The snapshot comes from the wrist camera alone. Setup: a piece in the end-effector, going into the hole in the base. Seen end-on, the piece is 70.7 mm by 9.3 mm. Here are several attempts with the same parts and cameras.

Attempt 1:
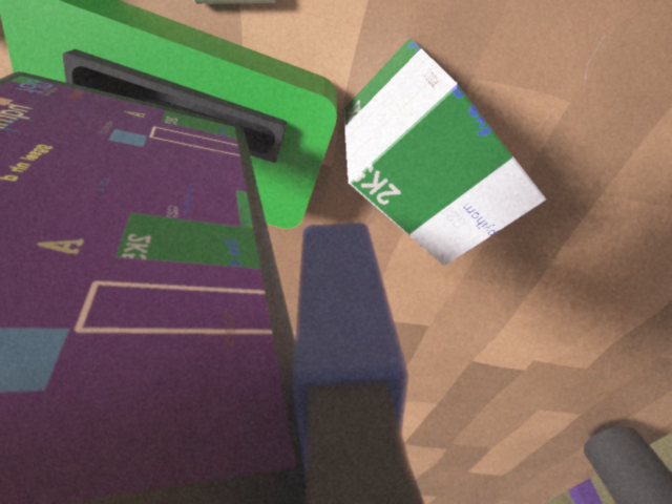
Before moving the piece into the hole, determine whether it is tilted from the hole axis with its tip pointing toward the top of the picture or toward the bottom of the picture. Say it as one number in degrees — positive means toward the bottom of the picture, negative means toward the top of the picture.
+2
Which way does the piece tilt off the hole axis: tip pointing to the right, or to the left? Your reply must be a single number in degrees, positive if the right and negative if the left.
-16
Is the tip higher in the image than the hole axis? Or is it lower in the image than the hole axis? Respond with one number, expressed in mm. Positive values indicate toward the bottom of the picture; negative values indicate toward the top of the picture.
-3
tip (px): (140, 114)
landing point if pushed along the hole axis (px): (151, 105)

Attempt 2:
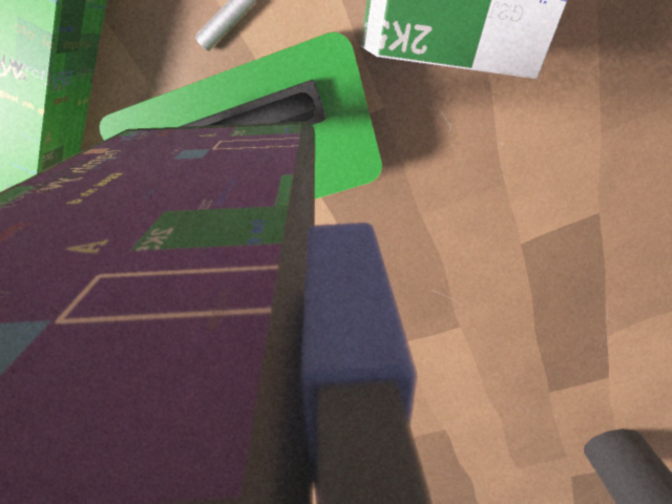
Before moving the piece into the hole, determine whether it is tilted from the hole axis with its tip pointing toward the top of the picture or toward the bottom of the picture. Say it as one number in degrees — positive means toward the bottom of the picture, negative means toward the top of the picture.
+1
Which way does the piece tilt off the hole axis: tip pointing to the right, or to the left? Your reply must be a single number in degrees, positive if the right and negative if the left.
-2
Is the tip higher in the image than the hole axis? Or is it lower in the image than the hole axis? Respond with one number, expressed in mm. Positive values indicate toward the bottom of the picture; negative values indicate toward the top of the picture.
-3
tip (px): (220, 137)
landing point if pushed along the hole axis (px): (234, 123)

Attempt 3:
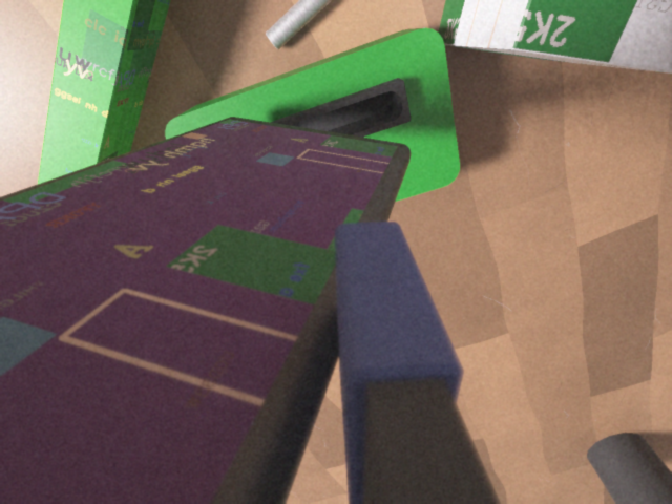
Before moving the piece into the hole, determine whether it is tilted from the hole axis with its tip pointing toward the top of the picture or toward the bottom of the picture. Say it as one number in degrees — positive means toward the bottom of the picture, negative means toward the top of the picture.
0
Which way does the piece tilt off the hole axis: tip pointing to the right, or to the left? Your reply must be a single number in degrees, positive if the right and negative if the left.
+19
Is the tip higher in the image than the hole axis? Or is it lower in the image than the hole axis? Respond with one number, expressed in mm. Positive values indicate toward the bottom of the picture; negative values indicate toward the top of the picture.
0
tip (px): (313, 142)
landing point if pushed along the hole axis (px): (313, 131)
